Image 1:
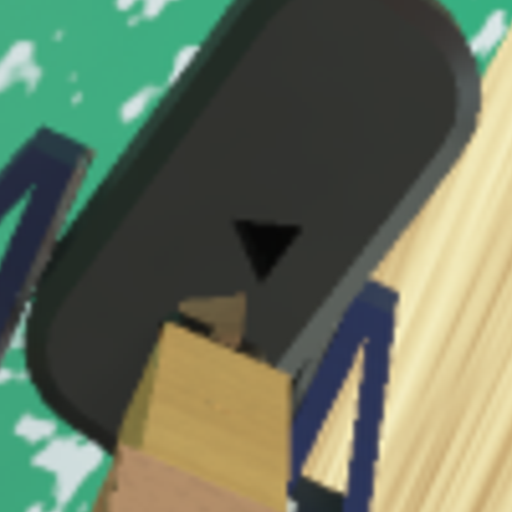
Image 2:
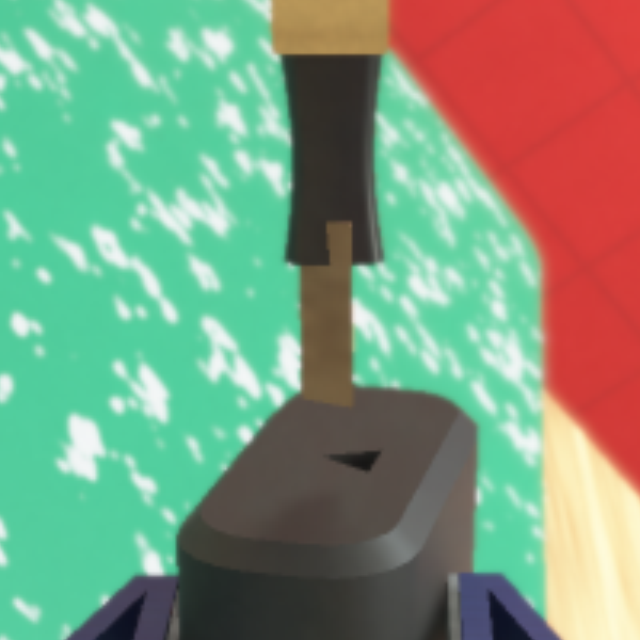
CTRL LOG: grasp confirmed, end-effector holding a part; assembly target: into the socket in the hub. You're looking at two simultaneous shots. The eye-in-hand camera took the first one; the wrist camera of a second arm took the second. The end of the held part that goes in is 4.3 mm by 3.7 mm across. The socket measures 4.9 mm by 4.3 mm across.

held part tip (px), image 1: (215, 316)
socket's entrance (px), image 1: (265, 244)
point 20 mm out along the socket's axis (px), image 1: (267, 305)
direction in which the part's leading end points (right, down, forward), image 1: [0.00, -0.30, 0.95]
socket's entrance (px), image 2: (357, 459)
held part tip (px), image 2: (336, 398)
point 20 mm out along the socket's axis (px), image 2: (360, 194)
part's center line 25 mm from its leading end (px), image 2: (331, 39)
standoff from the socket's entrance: 6.3 mm
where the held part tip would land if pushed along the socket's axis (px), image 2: (335, 481)
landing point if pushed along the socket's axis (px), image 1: (216, 296)
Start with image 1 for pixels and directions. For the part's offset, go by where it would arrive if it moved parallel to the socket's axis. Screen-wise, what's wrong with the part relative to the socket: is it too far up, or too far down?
It's too far down on the screen.
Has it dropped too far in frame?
Yes
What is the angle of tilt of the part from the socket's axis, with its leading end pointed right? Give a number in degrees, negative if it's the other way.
+0.8
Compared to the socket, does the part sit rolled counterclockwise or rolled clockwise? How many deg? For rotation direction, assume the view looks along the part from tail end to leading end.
counterclockwise, 12.7 degrees
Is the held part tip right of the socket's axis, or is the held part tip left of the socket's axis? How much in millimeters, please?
left, 3.3 mm
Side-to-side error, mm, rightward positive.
-3.3 mm
